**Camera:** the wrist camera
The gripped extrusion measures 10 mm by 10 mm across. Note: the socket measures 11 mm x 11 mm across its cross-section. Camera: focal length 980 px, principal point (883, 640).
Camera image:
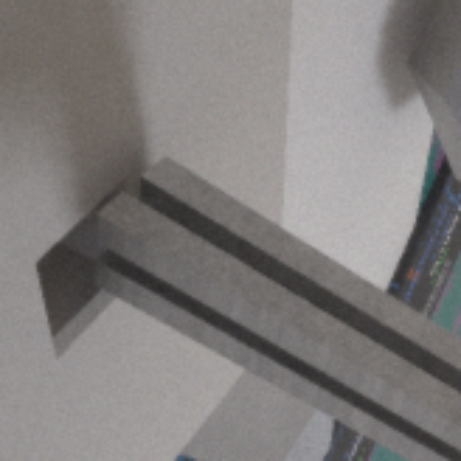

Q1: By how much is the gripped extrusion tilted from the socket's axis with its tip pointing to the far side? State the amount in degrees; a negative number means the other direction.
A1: -3.4

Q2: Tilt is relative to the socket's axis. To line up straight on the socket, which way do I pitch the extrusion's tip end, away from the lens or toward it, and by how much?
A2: Away from the lens, 3.4°
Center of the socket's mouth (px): (90, 270)
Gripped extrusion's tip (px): (130, 221)
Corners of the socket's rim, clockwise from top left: (43, 264), (119, 192), (129, 276), (61, 347)
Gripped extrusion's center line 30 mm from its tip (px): (436, 401)
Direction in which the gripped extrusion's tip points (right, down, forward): [-0.79, -0.47, -0.40]
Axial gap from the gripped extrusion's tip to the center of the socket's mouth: 0.9 mm
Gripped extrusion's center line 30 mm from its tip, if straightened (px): (447, 375)
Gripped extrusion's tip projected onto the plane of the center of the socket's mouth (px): (120, 216)
